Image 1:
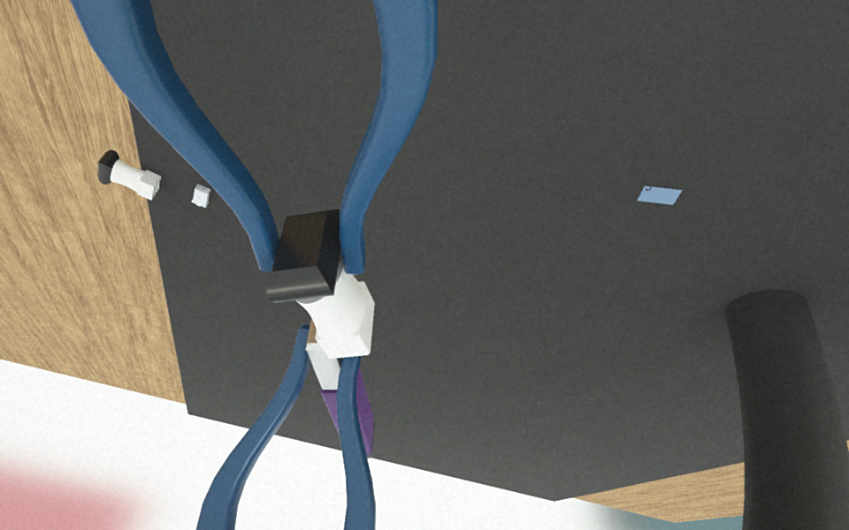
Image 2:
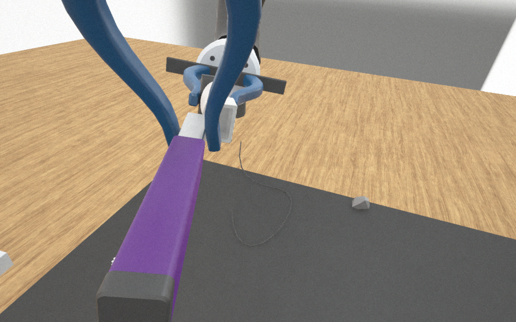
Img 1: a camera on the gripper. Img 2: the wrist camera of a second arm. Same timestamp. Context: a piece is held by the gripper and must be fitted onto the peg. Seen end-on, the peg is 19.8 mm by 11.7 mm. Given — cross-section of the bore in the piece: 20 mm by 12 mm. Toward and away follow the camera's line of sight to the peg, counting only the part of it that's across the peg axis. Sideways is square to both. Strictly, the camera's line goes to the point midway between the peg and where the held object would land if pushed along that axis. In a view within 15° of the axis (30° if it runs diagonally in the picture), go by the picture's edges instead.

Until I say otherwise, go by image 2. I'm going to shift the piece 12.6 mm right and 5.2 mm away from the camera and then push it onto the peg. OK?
Not yet. That move goes the wrong way. Tilt the piece's back end 9 degrees right, pivoting on its leading end. Move the piece 12.6 mm left and 5.2 mm away from the camera. Then push it straight on.
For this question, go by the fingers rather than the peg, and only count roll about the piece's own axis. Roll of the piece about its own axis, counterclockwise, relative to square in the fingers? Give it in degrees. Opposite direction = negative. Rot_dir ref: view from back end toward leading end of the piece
0
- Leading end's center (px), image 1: (352, 329)
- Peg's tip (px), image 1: (322, 326)
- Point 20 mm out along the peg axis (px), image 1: (312, 296)
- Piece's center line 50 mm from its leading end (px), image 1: (302, 243)
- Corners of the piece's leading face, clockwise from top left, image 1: (336, 306), (374, 301), (370, 354), (328, 359)
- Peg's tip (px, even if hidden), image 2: (197, 128)
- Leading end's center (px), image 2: (220, 123)
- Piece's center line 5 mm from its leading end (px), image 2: (219, 120)
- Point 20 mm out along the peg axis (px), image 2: (200, 117)
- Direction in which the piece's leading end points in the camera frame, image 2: [0.22, 0.50, -0.84]
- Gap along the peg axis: 3.7 mm
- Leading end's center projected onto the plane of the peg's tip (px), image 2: (220, 125)
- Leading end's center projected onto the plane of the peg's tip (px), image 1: (353, 334)
